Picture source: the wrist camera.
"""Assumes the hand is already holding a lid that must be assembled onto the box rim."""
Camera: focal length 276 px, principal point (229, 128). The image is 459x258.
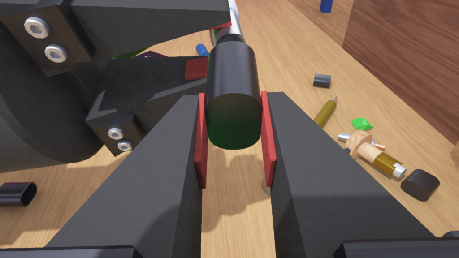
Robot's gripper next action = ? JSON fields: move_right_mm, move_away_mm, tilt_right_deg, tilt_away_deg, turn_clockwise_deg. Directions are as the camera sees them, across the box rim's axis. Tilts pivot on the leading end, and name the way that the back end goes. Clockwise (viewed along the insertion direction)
{"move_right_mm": 1.0, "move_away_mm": 3.1, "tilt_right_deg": 7, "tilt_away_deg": 1, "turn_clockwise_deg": -2}
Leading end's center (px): (232, 72)
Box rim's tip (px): (231, 57)
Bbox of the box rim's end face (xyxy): [215, 33, 246, 77]
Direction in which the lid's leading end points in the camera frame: [-0.01, -0.76, 0.65]
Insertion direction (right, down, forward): [-0.14, -0.75, 0.65]
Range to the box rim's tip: 9.9 cm
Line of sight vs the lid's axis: 38.0°

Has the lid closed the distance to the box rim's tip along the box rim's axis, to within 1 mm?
No
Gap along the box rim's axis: 12.0 mm
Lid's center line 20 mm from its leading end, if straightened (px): (243, 118)
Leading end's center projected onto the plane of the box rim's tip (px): (227, 50)
